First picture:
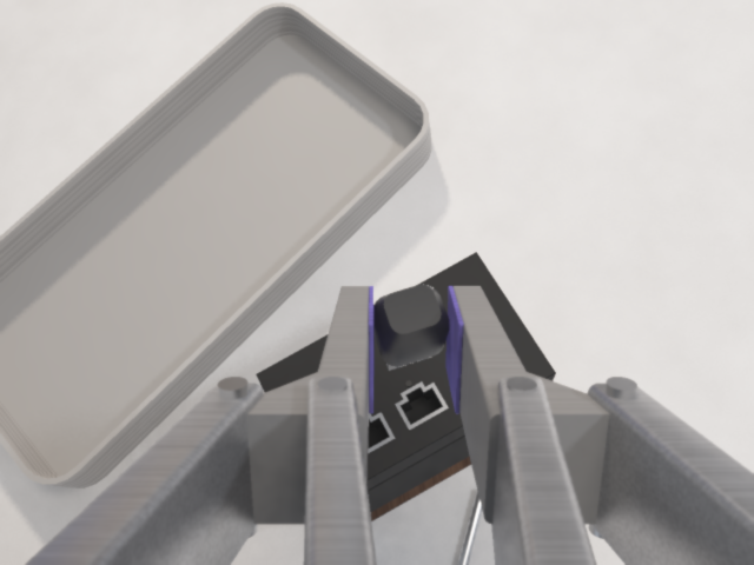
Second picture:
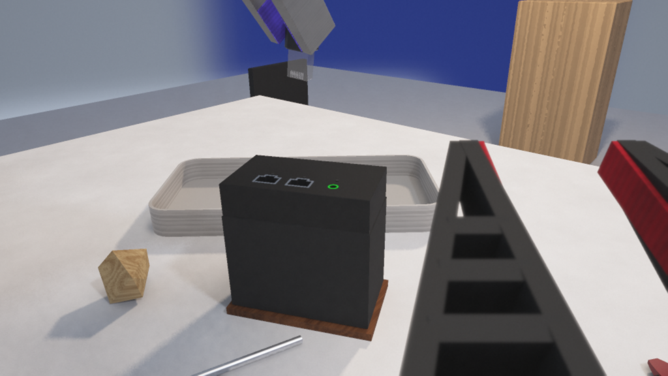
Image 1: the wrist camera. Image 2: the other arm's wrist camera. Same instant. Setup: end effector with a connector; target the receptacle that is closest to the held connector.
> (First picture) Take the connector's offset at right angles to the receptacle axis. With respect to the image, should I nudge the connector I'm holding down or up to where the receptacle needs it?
down
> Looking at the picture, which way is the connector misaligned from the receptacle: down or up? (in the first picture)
Up
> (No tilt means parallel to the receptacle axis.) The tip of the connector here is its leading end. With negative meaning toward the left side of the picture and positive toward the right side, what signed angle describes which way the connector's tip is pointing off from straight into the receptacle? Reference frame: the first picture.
-7.6°
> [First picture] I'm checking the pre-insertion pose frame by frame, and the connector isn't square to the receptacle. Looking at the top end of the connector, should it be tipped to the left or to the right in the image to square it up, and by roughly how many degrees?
To the left, about 7.6°
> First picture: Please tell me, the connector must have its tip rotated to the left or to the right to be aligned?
To the right.
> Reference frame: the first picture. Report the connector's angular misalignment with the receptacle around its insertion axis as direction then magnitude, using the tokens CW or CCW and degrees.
CW 10.2
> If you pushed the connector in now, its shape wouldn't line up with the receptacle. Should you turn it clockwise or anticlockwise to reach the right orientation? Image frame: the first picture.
Turn it anticlockwise.
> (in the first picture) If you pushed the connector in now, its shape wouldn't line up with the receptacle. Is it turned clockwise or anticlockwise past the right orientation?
It's turned clockwise past it.
